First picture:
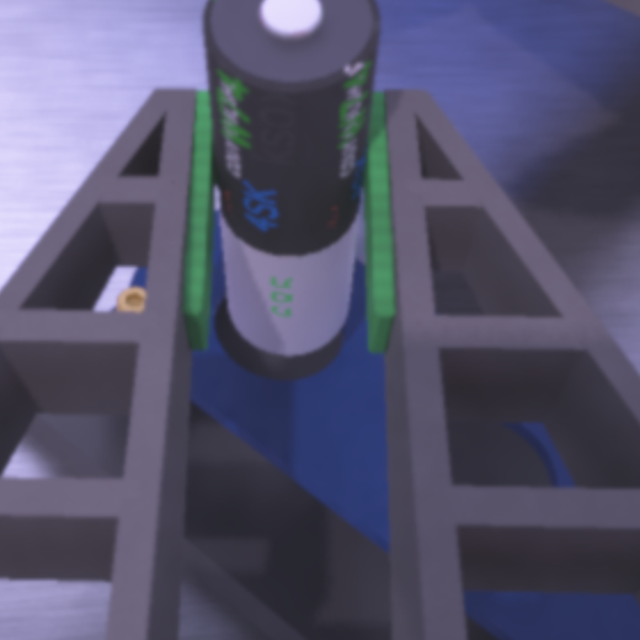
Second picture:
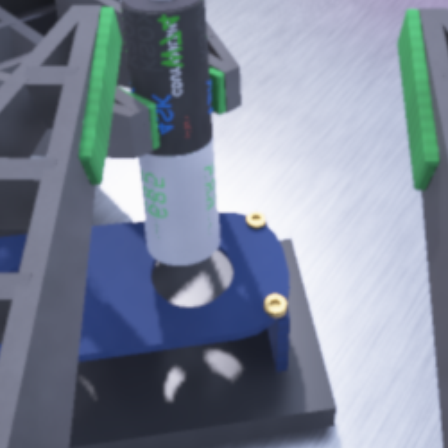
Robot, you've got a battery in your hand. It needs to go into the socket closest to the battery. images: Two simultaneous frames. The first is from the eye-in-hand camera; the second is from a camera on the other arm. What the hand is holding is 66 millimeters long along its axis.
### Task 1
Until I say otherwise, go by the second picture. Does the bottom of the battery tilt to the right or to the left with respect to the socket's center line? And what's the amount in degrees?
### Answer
0°

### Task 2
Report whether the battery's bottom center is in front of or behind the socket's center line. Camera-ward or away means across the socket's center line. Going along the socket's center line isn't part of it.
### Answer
Behind

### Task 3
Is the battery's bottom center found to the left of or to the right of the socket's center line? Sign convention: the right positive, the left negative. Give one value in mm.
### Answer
-1.4

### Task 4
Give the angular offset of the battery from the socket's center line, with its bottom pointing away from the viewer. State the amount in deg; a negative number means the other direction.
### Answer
-13

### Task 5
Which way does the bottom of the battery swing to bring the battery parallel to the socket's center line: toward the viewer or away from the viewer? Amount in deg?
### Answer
Away, 13°
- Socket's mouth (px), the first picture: x=279, y=323
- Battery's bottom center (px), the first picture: x=288, y=300
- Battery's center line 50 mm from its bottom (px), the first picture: x=290, y=105
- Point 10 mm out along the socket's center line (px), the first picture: x=288, y=285
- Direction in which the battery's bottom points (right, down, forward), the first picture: [0.02, 0.55, 0.83]
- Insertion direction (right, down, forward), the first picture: [-0.12, 0.68, 0.72]
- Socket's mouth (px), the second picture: x=191, y=270
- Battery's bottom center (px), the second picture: x=183, y=242
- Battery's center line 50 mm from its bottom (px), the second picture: x=168, y=60
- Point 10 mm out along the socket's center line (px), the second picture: x=189, y=245
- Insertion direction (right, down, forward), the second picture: [0.01, 0.80, 0.59]
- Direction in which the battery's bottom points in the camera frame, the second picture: [0.04, 0.92, 0.40]
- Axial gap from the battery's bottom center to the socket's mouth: 9.3 mm
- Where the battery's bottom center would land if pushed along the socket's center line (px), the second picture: x=185, y=266
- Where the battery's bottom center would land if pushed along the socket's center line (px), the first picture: x=280, y=334

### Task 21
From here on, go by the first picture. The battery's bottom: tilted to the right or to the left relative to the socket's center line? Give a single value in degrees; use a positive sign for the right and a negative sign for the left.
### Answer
6

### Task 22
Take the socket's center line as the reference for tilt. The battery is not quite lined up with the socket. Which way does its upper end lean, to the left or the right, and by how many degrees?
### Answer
To the left, 6°
